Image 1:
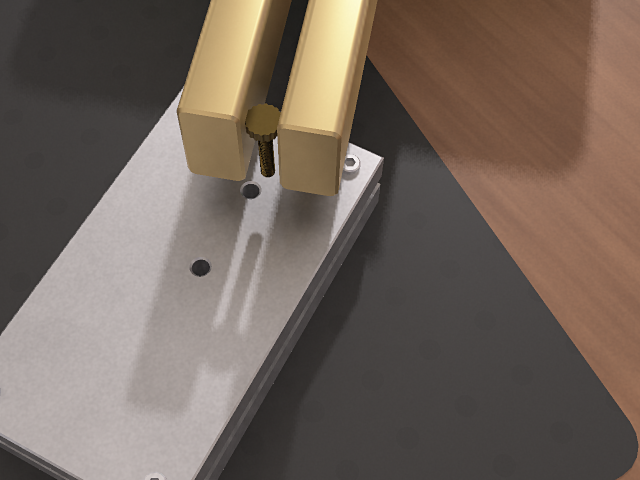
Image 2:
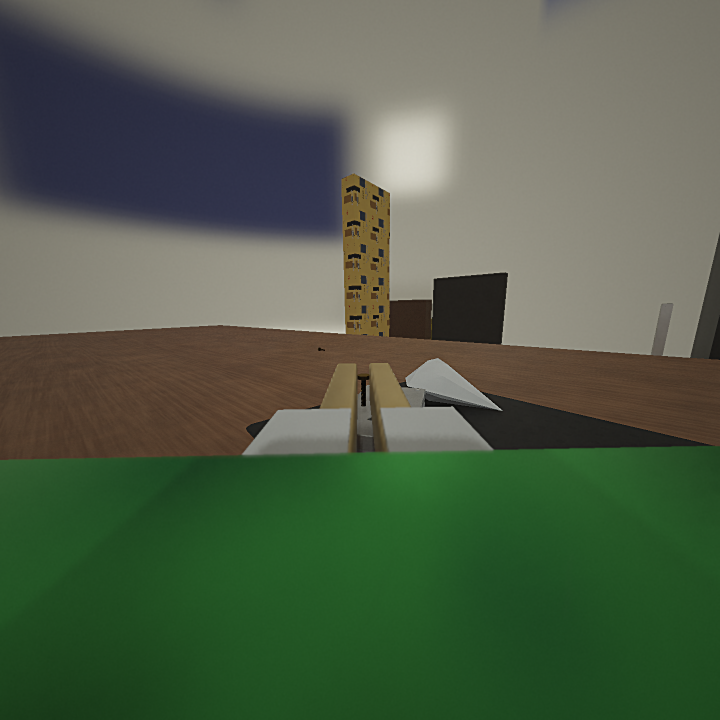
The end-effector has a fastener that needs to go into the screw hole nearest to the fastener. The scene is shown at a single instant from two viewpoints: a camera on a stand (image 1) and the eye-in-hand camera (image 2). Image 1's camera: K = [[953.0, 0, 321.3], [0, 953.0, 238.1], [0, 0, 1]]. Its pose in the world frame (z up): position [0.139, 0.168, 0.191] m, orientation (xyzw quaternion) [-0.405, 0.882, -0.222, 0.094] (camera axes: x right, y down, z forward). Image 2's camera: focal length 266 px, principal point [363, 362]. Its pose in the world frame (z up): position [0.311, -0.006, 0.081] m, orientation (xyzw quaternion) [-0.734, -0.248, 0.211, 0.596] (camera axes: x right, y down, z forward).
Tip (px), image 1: [268, 171]
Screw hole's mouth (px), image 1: [250, 190]
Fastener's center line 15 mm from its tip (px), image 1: [264, 129]
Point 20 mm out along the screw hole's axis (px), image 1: [245, 136]
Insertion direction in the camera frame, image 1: [-0.01, 0.47, 0.88]
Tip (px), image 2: [363, 405]
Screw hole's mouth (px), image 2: [370, 418]
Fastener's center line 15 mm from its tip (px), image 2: [363, 380]
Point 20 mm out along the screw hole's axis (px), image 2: [370, 385]
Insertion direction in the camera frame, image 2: [0.01, 0.98, 0.20]
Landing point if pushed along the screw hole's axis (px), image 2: [363, 419]
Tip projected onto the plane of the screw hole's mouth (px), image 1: [269, 192]

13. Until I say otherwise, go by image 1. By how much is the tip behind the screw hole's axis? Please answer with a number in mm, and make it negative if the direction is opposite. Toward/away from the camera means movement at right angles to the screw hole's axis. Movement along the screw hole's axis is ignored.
-0.8

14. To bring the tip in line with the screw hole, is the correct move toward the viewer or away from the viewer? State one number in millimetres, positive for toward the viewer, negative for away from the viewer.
-0.8

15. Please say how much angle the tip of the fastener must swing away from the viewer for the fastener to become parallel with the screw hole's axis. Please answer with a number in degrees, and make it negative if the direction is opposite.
0.1

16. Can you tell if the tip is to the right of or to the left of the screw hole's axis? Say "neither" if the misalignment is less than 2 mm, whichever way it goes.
Right

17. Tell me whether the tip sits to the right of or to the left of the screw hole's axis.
Right
